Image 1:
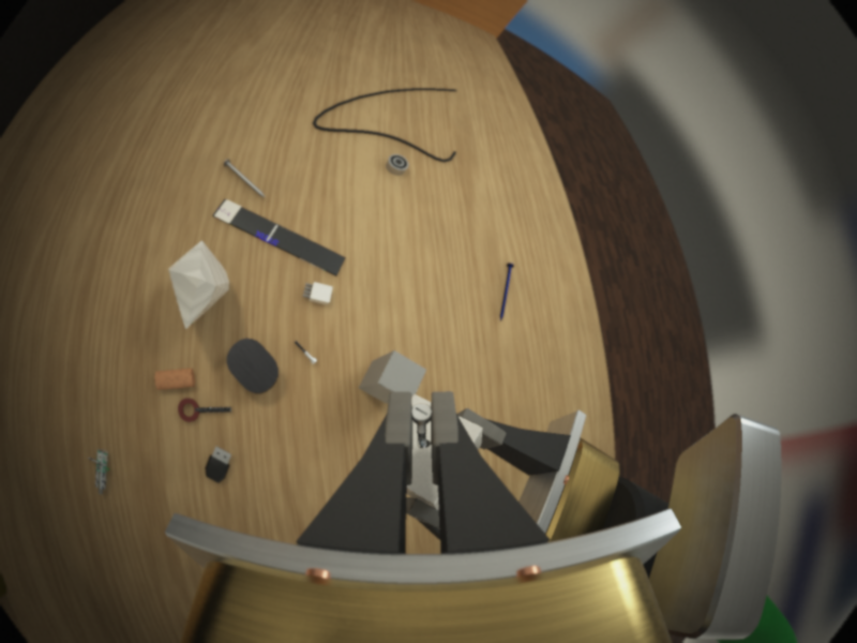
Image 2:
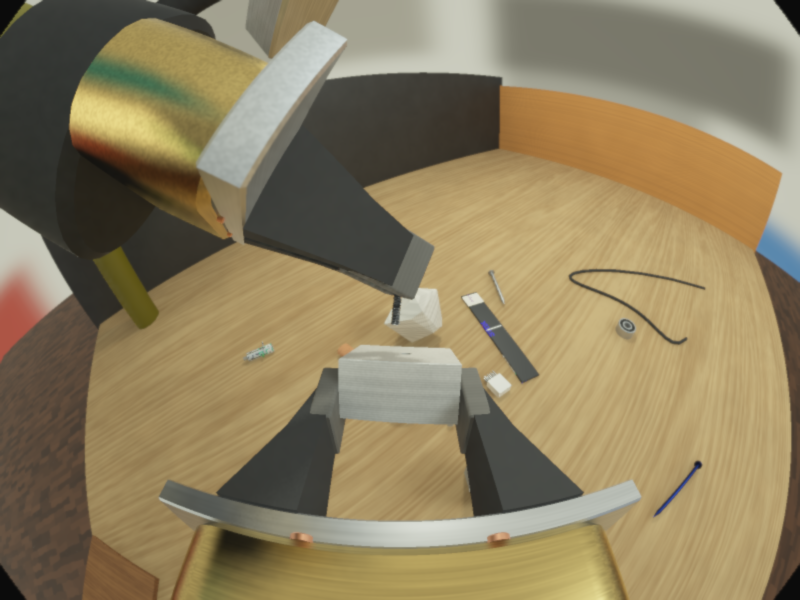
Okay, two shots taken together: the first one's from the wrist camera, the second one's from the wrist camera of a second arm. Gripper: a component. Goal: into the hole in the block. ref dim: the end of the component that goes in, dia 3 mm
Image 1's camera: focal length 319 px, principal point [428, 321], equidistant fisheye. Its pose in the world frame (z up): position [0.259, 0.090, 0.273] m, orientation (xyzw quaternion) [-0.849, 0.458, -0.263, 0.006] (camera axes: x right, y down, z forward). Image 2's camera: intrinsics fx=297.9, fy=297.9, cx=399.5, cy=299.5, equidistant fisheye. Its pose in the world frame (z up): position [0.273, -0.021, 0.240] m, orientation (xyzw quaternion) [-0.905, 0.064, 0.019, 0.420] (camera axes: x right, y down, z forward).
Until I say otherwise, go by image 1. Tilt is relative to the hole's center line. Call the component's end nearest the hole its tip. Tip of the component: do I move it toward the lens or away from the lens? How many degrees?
Toward the lens, 2°

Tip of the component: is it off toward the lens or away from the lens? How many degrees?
Away from the lens, 2°

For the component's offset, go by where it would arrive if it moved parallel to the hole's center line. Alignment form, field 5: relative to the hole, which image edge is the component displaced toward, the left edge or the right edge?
Left edge

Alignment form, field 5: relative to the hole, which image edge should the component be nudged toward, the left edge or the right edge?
Right edge

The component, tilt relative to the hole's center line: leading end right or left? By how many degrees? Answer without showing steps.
left, 7°

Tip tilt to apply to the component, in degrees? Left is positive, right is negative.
-7°

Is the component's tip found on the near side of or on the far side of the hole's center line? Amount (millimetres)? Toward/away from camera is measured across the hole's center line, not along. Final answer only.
near side, 3.9 mm

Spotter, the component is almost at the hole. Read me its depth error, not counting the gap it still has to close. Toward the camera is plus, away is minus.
+3.9 mm
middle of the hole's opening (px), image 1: [426, 443]
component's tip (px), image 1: [421, 444]
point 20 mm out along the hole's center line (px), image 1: [418, 419]
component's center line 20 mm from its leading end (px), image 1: [421, 418]
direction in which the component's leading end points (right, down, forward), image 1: [-0.01, 0.69, 0.72]
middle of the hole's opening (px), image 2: [406, 353]
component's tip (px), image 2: [395, 324]
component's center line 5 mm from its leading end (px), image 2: [396, 308]
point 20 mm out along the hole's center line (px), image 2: [408, 290]
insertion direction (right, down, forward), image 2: [-0.03, 1.00, -0.02]
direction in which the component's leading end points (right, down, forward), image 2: [-0.09, 0.99, 0.09]
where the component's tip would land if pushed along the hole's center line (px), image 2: [394, 354]
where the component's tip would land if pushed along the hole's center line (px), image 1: [425, 454]
